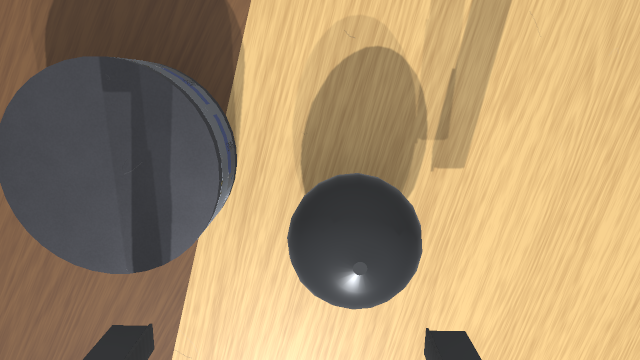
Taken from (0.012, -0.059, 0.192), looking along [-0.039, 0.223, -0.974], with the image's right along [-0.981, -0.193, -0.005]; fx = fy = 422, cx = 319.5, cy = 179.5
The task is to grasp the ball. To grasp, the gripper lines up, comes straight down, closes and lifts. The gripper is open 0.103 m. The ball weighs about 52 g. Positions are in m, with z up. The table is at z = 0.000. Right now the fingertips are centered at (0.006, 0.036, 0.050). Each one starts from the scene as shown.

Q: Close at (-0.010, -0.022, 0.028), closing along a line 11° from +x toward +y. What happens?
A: A finger hits the can on the way in.

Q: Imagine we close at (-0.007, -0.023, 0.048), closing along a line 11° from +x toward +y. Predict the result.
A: The fingers miss it, and close on air.

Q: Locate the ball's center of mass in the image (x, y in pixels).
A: (354, 239)

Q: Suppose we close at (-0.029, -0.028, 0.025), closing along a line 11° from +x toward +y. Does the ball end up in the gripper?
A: No.

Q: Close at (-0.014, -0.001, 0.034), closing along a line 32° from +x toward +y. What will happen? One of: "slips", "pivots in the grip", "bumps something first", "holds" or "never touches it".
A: holds

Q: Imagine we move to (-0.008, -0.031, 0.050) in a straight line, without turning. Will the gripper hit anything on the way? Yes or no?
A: No

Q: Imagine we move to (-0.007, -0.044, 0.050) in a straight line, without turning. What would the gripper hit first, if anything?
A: Nothing
